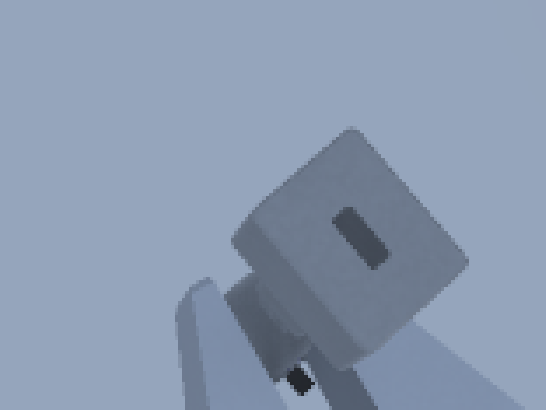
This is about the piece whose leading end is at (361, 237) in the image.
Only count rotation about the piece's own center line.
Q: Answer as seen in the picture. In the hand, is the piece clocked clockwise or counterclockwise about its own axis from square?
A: counterclockwise
